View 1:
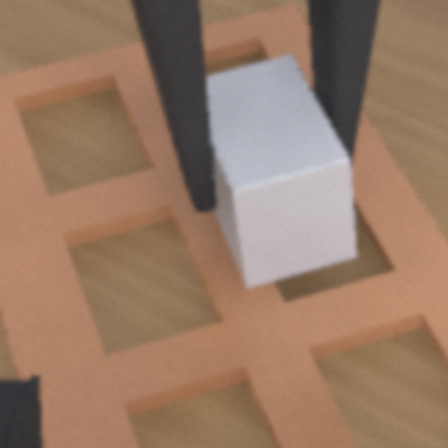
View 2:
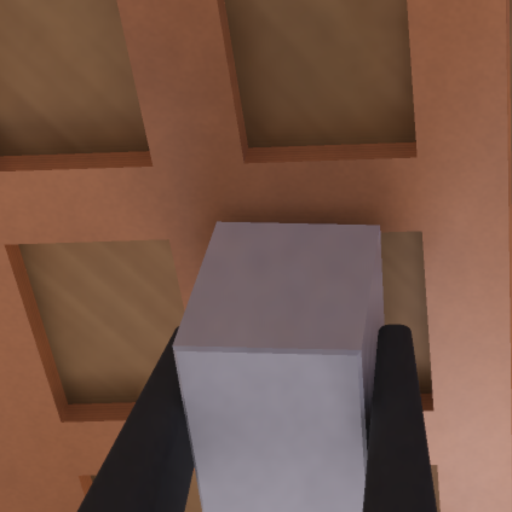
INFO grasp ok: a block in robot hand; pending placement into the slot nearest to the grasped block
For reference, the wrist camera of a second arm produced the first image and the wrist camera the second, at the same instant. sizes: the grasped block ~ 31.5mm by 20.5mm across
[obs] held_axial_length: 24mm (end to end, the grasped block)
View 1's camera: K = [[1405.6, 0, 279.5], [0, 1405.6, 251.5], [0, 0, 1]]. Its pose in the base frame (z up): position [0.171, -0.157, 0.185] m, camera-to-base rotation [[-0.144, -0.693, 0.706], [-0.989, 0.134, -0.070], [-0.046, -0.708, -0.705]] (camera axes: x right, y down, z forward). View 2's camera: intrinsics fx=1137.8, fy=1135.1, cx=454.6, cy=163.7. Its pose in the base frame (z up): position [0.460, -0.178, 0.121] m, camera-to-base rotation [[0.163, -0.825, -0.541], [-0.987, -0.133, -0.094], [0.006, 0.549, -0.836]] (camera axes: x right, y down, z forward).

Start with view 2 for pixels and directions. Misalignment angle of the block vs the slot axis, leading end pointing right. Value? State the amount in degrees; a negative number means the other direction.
+2.3
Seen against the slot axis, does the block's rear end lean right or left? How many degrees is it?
Left, 2.3°
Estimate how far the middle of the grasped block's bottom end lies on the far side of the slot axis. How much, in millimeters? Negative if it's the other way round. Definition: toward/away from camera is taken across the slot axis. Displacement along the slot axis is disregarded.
-2.5
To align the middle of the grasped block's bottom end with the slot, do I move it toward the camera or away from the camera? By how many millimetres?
Away, 2.5 mm
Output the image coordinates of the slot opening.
(350, 328)
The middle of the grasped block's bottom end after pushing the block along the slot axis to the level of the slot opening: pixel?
(308, 309)
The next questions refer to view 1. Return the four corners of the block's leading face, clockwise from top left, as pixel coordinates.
(202, 179), (300, 152), (353, 257), (248, 287)
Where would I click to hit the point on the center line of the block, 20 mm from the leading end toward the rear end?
(265, 134)
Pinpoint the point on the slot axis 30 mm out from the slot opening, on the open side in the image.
(303, 100)
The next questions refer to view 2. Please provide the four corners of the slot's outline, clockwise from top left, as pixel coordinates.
(256, 236), (422, 231), (433, 411), (285, 415)
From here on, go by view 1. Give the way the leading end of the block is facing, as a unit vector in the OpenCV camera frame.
[0.08, 0.70, 0.71]
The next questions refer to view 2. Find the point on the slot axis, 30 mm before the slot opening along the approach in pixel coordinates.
(331, 505)
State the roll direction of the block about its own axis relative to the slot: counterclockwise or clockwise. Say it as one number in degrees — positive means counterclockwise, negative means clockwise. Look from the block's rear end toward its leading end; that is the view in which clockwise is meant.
-2.1
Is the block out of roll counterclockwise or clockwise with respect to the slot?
Clockwise
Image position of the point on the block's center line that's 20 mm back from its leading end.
(283, 428)
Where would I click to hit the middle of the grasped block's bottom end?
(307, 317)
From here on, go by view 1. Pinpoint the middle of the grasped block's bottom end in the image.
(275, 217)
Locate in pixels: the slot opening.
(309, 228)
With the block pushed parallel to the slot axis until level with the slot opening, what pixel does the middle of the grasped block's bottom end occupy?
(276, 223)
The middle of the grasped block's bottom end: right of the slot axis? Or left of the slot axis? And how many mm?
Left, 6.1 mm
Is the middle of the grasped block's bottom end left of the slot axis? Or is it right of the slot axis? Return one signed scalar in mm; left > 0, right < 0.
+6.1
